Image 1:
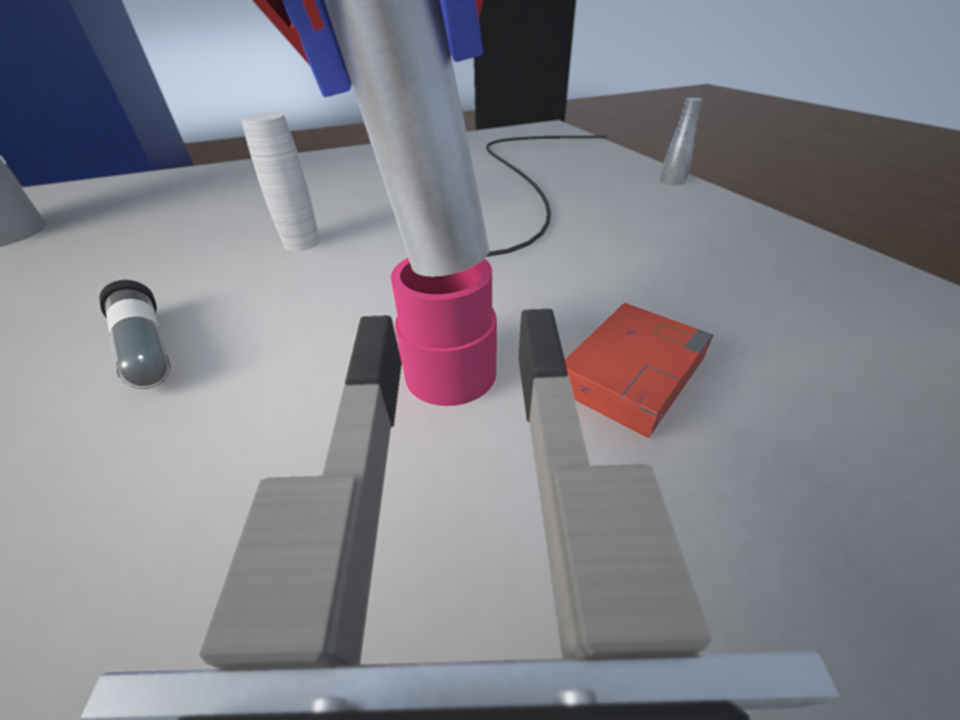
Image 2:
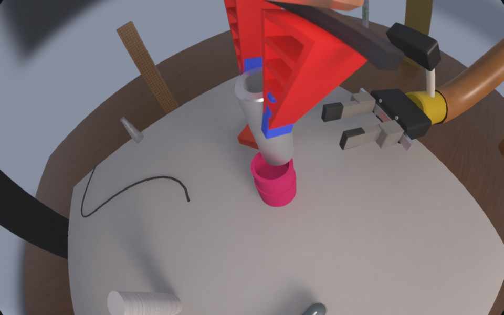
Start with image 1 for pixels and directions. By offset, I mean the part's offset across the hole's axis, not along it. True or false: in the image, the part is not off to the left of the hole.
True
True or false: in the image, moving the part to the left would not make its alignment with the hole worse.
True
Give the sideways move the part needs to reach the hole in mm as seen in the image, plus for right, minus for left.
-4.3 mm
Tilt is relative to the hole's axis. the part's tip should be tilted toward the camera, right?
no
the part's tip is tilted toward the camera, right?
yes
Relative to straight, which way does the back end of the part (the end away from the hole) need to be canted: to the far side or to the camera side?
Camera side
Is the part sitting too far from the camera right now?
No
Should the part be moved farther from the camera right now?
Yes
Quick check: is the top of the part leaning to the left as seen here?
Yes.
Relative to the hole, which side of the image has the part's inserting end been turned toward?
Right
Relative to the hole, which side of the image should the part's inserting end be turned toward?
Left
